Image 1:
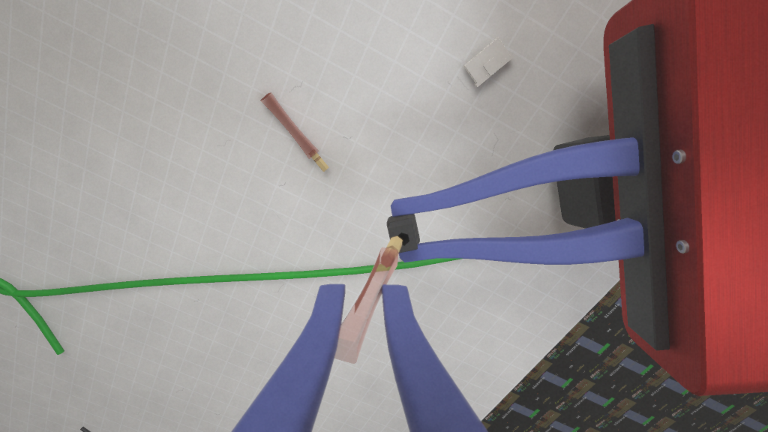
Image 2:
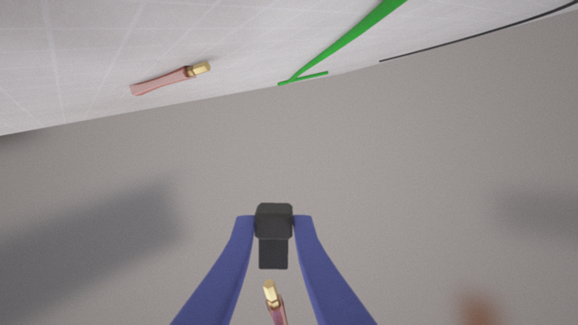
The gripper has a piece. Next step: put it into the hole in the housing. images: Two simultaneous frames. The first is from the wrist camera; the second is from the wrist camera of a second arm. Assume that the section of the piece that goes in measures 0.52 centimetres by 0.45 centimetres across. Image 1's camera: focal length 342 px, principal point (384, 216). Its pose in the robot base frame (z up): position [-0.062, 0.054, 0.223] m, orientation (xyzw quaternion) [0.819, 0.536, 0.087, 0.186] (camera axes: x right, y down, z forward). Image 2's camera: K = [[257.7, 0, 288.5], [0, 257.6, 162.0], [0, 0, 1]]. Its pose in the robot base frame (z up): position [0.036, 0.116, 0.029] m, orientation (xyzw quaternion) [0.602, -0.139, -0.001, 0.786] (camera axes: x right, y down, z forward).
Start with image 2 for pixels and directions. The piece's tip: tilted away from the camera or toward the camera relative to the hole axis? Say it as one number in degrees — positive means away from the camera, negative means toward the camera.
-14

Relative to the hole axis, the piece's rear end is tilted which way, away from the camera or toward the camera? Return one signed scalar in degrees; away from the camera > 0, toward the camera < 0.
14

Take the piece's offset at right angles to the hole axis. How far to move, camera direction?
2.1 mm toward the camera.

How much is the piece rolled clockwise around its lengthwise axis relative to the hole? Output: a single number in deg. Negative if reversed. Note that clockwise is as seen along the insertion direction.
20

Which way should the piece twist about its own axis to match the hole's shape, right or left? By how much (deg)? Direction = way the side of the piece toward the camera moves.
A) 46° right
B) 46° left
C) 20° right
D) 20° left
D

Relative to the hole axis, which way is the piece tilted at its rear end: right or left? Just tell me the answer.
Right

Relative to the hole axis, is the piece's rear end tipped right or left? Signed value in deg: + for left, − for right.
-12

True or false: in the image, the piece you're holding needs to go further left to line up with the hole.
False

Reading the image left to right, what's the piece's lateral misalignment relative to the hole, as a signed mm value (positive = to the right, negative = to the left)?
-2.1 mm
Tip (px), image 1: (396, 241)
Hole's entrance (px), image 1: (402, 239)
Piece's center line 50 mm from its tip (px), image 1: (354, 328)
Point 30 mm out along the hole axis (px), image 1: (401, 259)
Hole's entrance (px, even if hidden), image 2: (273, 262)
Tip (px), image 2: (268, 283)
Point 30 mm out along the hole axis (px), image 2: (273, 323)
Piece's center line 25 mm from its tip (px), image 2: (280, 319)
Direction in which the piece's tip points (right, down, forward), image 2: [-0.18, -0.89, -0.43]
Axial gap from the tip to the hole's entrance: 11.6 mm
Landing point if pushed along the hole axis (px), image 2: (268, 259)
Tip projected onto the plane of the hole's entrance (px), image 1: (397, 235)

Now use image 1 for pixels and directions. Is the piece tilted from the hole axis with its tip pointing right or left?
Right

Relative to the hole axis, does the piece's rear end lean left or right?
Left
